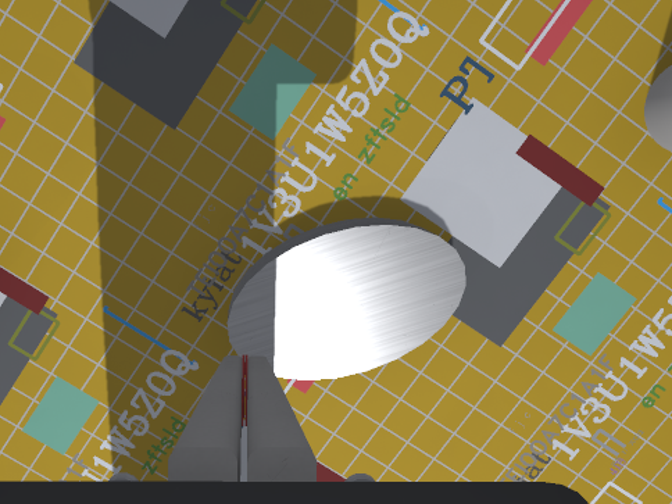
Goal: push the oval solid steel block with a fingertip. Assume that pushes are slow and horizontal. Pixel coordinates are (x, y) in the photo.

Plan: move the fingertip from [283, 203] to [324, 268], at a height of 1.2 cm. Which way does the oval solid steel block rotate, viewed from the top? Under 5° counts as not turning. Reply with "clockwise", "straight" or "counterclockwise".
straight
